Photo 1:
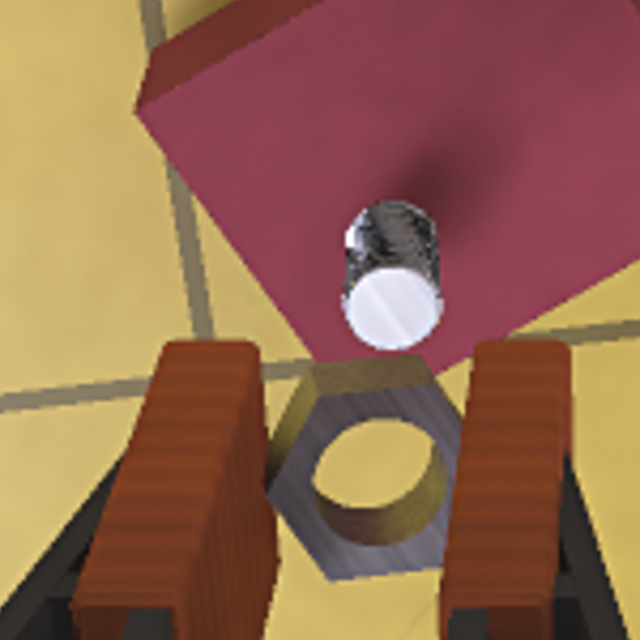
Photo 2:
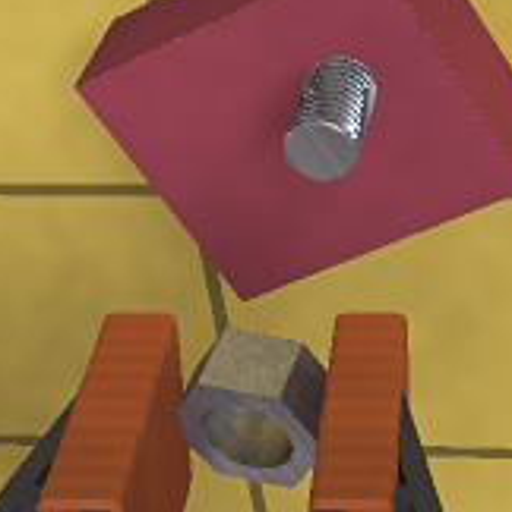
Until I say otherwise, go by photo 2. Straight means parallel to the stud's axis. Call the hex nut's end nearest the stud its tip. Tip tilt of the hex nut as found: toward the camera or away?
As found, the tip is tilted 10° toward the camera.
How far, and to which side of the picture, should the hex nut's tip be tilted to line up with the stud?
5° to the left
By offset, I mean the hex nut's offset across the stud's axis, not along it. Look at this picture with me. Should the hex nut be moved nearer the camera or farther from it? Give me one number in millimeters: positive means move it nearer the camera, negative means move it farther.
+4 mm
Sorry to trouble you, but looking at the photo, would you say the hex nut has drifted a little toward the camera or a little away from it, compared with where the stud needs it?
away
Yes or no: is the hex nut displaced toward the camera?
No
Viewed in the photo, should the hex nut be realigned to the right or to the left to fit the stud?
Left
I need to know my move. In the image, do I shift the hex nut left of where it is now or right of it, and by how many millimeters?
Left of it, 3 mm
